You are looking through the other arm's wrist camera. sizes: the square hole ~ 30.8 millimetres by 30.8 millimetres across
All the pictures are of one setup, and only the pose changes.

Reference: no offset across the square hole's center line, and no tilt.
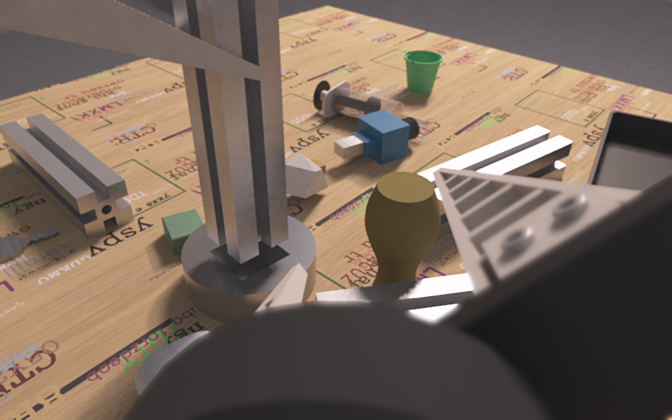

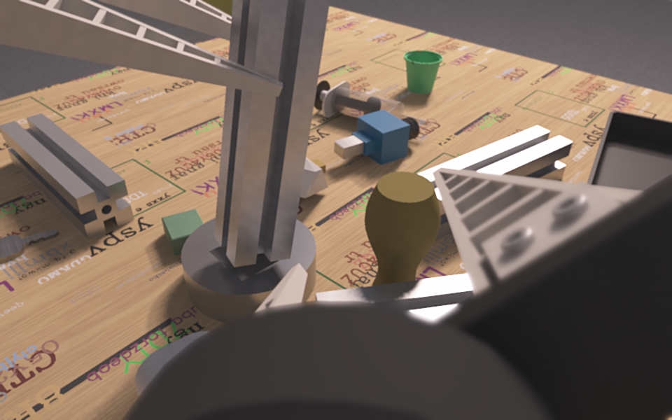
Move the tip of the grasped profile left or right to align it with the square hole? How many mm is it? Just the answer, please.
left, 1 mm
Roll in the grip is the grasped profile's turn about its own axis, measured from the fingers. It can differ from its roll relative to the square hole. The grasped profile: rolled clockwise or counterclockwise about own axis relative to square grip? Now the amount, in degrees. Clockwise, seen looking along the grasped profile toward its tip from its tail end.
counterclockwise, 22°
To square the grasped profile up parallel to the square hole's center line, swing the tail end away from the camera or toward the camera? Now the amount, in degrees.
toward, 7°
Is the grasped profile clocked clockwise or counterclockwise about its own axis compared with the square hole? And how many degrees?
clockwise, 14°
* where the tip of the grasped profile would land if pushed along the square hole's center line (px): x=253, y=260
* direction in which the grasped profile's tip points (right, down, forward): [-0.17, 0.88, 0.44]

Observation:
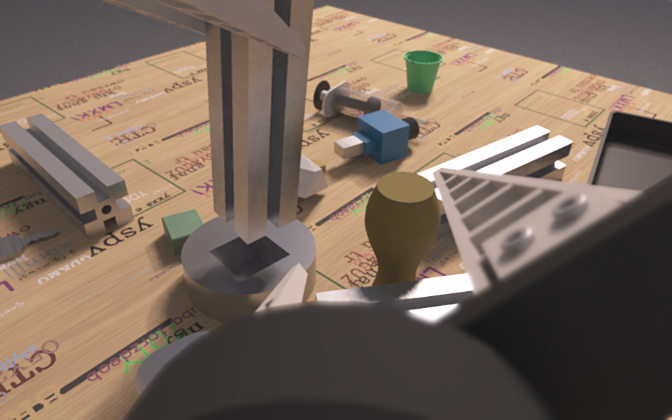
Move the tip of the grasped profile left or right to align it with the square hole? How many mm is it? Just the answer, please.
left, 4 mm
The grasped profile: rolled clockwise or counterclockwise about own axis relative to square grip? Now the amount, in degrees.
clockwise, 19°
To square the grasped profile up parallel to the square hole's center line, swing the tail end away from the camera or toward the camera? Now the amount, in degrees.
away, 7°
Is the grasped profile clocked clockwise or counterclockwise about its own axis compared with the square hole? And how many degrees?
0°
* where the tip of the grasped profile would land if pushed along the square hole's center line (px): x=257, y=248
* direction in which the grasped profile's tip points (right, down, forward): [-0.11, 0.75, 0.66]
